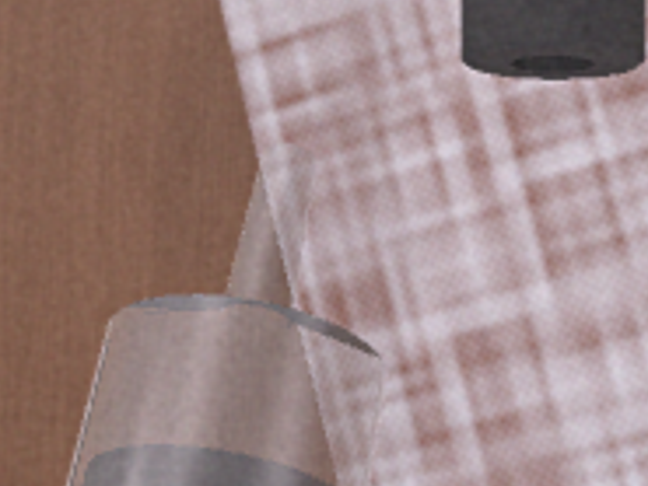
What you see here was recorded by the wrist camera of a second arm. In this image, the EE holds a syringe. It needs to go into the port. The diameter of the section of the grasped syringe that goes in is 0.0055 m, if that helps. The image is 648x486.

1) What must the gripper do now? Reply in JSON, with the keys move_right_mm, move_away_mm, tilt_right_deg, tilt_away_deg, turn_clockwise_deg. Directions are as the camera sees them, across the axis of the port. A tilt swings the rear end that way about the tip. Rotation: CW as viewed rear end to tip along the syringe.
{"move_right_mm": 20.1, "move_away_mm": -19.5, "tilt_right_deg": 7, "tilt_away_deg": 22, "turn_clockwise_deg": 0}
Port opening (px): (552, 64)
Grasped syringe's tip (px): (289, 156)
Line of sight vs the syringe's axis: 62°
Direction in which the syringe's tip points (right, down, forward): [0.10, -0.85, 0.52]
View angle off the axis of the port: 79°
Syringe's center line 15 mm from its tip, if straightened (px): (283, 339)
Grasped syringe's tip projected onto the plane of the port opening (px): (291, 102)
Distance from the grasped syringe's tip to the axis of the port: 28.0 mm
